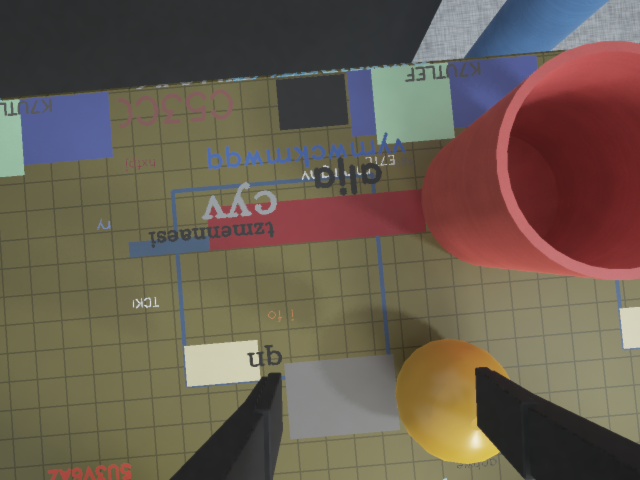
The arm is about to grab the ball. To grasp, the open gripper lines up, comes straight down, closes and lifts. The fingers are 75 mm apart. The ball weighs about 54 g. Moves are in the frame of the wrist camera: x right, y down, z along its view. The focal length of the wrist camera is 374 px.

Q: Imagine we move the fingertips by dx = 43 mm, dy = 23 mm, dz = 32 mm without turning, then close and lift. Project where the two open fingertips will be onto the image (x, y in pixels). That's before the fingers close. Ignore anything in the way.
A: (379, 421) and (537, 417)

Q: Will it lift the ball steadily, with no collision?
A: Yes.
